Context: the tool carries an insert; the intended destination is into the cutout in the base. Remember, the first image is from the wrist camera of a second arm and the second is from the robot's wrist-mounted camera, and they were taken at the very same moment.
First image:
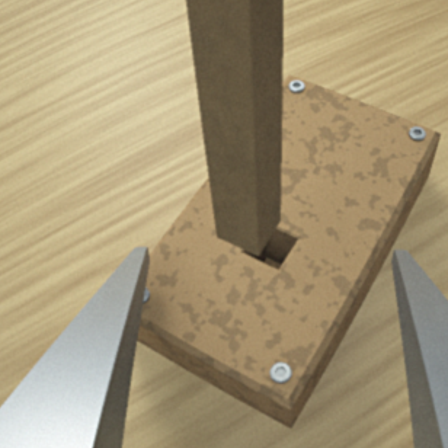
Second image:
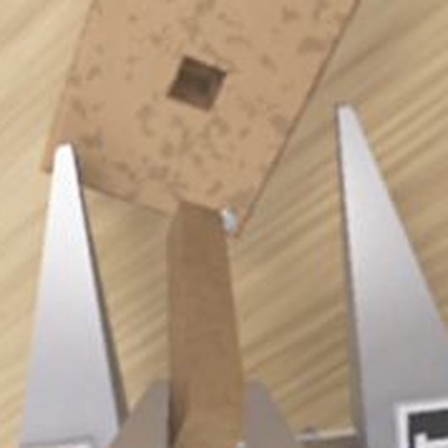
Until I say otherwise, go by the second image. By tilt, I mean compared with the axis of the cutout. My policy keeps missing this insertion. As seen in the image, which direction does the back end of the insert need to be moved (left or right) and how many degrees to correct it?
Left, 2 degrees

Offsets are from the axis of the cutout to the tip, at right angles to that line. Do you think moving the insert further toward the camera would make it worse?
No

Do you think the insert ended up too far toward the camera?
No

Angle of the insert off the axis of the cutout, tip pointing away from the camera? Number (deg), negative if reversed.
3

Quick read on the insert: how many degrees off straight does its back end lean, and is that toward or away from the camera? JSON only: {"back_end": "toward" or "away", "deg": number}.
{"back_end": "toward", "deg": 3}

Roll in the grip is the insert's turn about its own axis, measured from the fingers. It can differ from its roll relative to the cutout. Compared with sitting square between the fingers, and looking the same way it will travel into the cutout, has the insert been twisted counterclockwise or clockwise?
clockwise

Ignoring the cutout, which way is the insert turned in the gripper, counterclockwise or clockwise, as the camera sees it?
It's turned clockwise in the gripper.

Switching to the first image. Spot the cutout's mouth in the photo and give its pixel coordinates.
[270, 244]

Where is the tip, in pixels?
[249, 229]

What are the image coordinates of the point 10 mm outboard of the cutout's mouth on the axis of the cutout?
[269, 221]

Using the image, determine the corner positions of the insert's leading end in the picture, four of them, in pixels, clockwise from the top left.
[240, 204], [280, 221], [258, 256], [216, 237]

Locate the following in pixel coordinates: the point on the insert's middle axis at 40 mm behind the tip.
[238, 47]

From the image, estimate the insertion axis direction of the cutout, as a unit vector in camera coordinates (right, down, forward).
[0.06, 0.52, 0.85]

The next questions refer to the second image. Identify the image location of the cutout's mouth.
[197, 85]

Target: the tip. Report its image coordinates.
[194, 224]

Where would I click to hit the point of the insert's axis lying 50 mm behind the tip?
[205, 389]

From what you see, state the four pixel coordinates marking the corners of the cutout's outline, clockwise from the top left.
[184, 55], [228, 73], [210, 114], [167, 98]

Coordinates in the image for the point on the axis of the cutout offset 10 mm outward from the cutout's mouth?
[197, 106]

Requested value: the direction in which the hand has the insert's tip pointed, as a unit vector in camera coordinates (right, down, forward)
[-0.03, -0.60, 0.80]

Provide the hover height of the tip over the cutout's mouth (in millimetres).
30 mm

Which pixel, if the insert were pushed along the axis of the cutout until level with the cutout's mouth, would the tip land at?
[193, 150]

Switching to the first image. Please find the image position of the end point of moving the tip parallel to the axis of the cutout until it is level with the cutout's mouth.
[258, 300]
